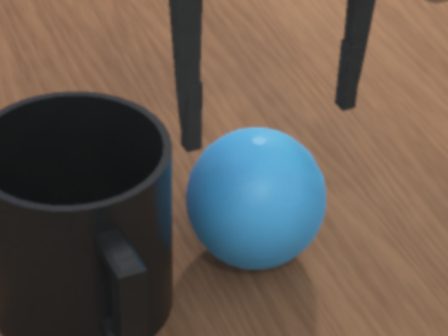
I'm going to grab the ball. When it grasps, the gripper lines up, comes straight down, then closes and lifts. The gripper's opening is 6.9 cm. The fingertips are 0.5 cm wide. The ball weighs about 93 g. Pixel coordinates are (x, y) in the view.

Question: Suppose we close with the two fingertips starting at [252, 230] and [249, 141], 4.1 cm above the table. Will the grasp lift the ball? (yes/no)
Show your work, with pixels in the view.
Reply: Way in: clear.
The fingers overlap it by 2.5 cm from their tips.
Width at the pads: 6.3 cm
Once gripped, the pads press on it about 10° from head-on.
Weight: about 93 g
Center of mass: [255, 198], 0.3 cm horizontally from the middle of where it's gripped
The pads can hold that.
Answer: yes
